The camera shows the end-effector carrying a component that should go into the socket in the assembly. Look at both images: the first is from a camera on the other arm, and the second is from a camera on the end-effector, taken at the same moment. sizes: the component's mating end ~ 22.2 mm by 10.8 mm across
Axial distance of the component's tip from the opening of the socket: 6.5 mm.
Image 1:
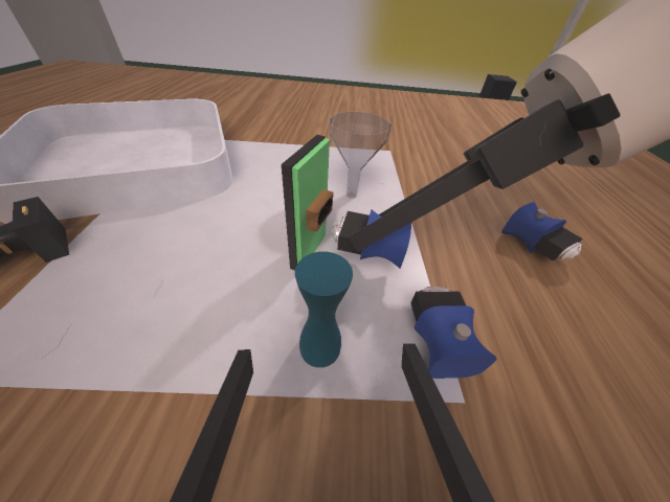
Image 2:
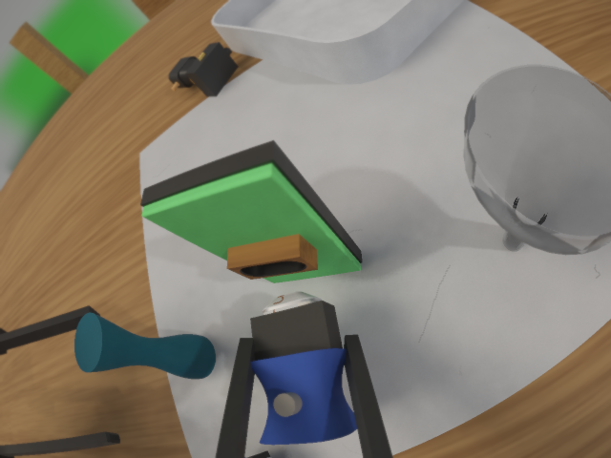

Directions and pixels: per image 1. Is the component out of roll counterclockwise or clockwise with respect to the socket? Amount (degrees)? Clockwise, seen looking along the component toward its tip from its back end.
Counterclockwise, 1.0 degrees
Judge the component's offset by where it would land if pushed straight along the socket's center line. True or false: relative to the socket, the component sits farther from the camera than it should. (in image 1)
True
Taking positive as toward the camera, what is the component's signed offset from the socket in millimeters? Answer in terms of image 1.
-8 mm
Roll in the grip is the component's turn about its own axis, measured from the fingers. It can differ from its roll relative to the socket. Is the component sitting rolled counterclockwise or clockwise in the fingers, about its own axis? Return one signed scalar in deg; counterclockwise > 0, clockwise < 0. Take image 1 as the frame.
25.2
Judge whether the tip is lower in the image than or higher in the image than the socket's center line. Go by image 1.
Lower
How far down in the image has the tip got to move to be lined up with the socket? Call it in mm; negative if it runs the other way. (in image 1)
-9
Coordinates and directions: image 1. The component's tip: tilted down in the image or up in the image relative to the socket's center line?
Down
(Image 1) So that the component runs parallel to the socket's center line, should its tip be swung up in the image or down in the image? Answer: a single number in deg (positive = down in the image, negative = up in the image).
-5.1
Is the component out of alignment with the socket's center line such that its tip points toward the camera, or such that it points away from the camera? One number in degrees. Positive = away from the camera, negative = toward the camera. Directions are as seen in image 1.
-5.9
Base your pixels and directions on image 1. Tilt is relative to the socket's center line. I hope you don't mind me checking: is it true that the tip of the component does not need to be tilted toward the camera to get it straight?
Yes
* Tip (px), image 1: (333, 227)
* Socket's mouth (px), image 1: (325, 211)
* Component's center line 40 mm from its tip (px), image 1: (391, 239)
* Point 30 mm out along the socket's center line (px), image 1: (368, 224)
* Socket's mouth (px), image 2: (272, 269)
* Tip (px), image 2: (289, 295)
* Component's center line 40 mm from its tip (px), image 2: (307, 407)
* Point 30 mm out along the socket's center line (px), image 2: (273, 360)
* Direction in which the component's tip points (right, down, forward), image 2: [-0.16, -0.88, 0.46]
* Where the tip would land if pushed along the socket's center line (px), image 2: (289, 277)
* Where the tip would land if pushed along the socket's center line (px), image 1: (325, 225)
